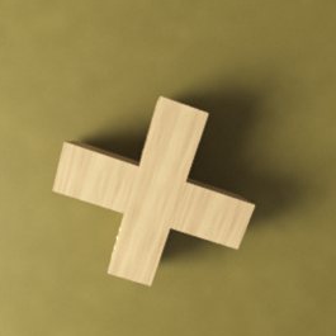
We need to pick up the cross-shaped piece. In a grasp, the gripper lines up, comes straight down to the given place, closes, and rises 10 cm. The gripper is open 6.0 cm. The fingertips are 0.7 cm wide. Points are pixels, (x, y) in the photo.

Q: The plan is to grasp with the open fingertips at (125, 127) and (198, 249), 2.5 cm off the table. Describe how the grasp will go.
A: It's held firmly, and lifts cleanly.
